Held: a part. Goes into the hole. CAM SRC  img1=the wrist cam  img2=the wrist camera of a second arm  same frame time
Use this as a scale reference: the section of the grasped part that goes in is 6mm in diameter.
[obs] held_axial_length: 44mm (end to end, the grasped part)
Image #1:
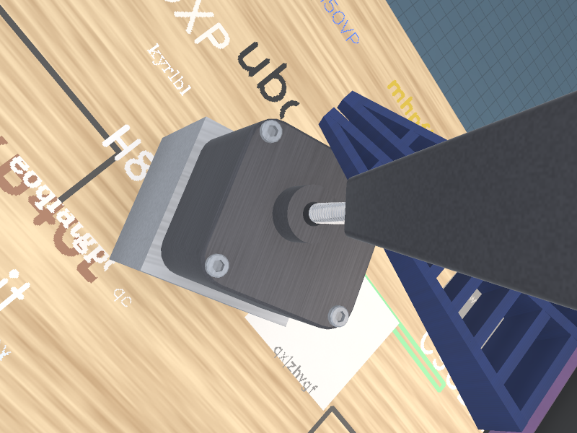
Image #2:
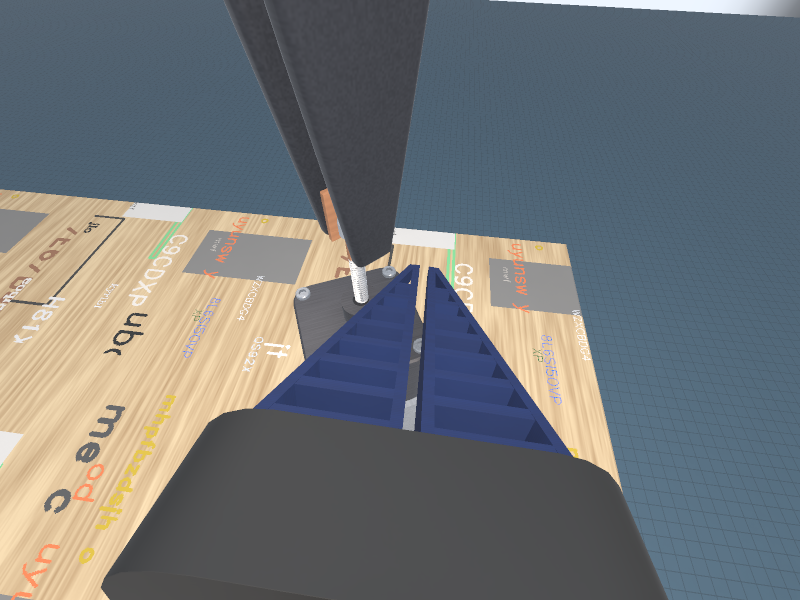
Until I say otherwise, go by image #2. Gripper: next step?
It's lined up and straight, so guide it straight in.
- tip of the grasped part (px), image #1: [317, 213]
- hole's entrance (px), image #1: [313, 214]
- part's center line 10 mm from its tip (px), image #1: [335, 213]
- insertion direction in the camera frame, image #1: [-0.45, 0.00, 0.90]
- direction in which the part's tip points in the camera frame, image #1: [-0.45, 0.00, 0.89]
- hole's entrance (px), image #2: [360, 299]
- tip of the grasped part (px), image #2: [361, 298]
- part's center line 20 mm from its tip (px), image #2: [357, 267]
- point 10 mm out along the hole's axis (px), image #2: [358, 284]
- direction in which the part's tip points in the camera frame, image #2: [-0.01, 0.58, 0.82]
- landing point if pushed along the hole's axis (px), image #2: [362, 299]
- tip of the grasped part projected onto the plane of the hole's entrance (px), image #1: [315, 213]
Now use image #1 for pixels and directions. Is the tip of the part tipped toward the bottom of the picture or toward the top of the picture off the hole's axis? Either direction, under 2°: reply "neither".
neither
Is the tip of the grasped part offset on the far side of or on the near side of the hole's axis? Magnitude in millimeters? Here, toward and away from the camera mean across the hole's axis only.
far side, 0.5 mm
